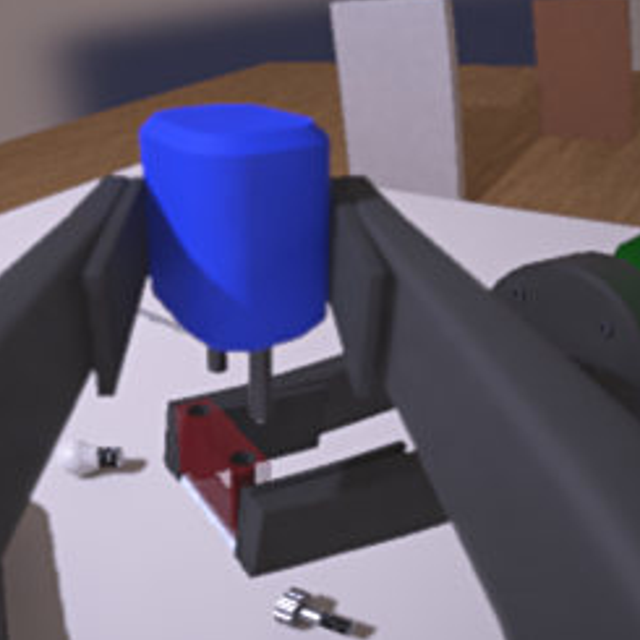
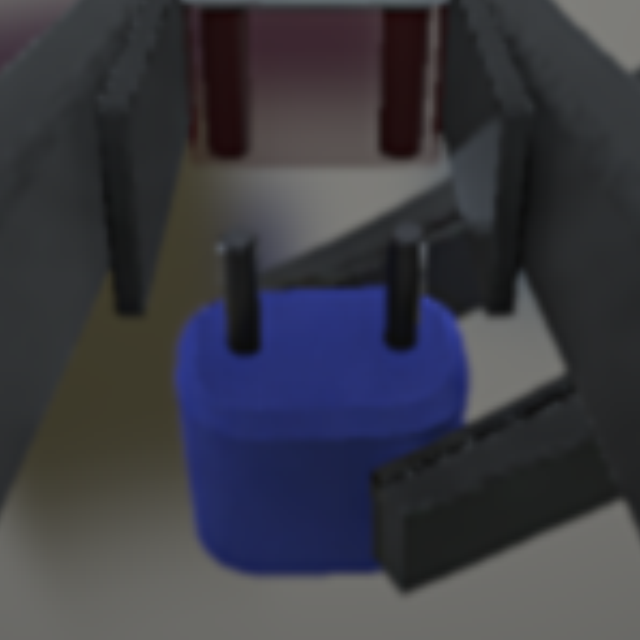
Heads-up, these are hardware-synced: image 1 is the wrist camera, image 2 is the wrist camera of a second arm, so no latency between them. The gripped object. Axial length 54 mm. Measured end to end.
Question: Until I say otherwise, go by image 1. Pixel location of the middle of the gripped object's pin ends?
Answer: [238, 391]
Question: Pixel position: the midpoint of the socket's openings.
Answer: [219, 433]
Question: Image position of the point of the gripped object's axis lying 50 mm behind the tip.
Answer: [229, 138]
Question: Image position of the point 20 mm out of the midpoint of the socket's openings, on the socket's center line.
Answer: [215, 348]
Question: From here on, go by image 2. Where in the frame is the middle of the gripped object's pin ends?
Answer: [323, 235]
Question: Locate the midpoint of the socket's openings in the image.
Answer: [315, 147]
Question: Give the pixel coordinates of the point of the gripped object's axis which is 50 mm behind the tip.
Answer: [321, 498]
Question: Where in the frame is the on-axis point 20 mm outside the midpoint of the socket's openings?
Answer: [315, 281]
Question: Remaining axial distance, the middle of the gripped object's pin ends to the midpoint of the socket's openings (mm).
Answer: 9.4 mm
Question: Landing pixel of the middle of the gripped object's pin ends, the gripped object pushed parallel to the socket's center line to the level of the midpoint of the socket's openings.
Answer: [323, 168]
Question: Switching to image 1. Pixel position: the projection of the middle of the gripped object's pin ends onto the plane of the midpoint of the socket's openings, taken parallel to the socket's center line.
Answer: [239, 430]
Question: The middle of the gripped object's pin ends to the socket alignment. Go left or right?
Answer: Left
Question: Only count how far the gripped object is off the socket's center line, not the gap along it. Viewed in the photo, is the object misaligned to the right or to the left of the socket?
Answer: Right
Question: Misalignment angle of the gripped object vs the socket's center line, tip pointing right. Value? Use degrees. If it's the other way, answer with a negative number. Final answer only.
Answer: 0.2
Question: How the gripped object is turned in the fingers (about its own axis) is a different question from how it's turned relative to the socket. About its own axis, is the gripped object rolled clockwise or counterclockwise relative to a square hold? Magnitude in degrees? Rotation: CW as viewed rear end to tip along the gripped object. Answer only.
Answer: Counterclockwise, 25.8°
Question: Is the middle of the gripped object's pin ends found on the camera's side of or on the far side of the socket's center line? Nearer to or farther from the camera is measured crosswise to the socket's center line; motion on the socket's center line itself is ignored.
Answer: Far side
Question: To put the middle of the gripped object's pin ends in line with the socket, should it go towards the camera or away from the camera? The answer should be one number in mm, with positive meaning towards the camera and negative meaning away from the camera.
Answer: 0.9
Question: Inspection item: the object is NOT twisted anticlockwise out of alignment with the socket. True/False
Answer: True
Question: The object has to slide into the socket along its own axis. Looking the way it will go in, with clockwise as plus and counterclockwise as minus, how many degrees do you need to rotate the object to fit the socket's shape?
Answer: -2.3°
